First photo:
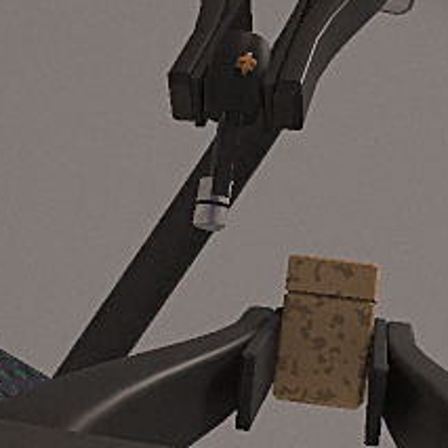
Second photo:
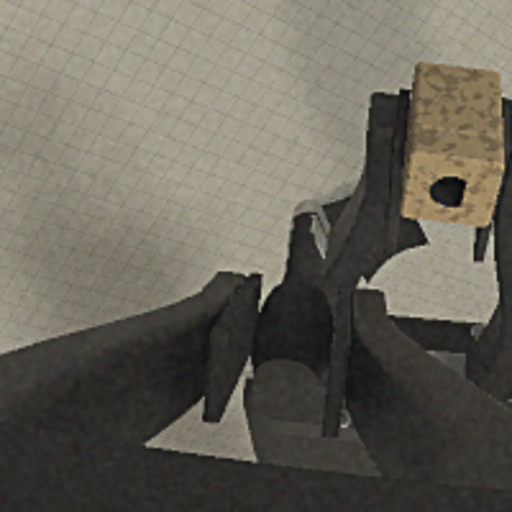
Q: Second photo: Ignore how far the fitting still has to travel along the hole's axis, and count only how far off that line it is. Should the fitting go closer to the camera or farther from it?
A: Closer

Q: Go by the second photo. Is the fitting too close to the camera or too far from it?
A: Too far

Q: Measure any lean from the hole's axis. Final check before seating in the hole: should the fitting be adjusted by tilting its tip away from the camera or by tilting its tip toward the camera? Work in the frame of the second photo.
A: It should be adjusted by tilting its tip 5° toward the camera.

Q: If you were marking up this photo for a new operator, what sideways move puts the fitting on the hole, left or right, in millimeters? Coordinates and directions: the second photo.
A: Right, 21.6 mm

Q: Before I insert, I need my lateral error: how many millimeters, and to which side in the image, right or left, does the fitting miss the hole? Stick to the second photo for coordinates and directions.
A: 21.6 mm, left

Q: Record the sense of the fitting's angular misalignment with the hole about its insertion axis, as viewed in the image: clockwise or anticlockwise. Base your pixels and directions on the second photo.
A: anticlockwise

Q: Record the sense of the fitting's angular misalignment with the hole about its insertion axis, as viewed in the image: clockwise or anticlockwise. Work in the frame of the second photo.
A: anticlockwise
